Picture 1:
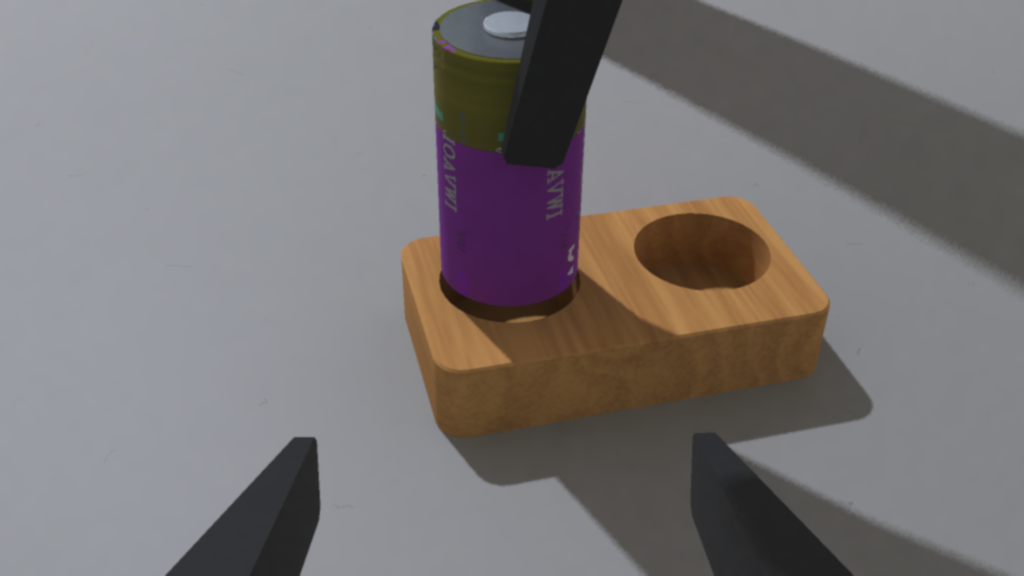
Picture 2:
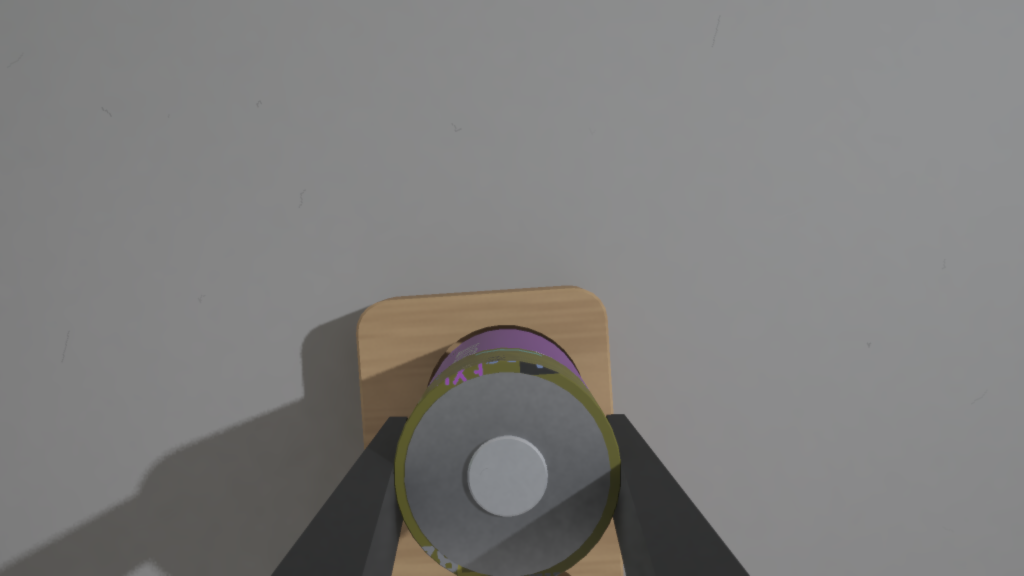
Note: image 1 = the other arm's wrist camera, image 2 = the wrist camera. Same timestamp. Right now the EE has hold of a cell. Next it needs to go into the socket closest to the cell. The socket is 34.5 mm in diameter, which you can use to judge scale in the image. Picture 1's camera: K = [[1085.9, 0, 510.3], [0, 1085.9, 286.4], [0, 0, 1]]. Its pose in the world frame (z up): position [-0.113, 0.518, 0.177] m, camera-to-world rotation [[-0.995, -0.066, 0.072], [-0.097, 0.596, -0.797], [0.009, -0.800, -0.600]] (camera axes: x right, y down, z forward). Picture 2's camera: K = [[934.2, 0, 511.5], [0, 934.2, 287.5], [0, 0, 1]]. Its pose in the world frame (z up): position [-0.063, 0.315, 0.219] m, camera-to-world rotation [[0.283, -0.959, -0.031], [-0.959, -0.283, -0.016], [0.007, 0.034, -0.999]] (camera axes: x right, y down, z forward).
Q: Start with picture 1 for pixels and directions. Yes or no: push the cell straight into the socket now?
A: Yes. It's lined up and straight, so guide it straight in.
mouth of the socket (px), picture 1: (509, 278)
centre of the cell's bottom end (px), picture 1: (509, 265)
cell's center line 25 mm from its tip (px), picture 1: (510, 176)
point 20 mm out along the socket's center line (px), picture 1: (510, 209)
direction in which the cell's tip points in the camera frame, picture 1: [-0.01, 0.80, 0.60]
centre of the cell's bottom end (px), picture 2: (507, 407)
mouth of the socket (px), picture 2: (505, 405)
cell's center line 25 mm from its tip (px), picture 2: (507, 429)
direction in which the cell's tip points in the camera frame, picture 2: [-0.01, -0.03, 1.00]
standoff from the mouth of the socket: 3.7 mm
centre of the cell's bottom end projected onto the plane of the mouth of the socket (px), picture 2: (507, 404)
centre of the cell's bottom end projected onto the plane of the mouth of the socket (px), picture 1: (509, 277)
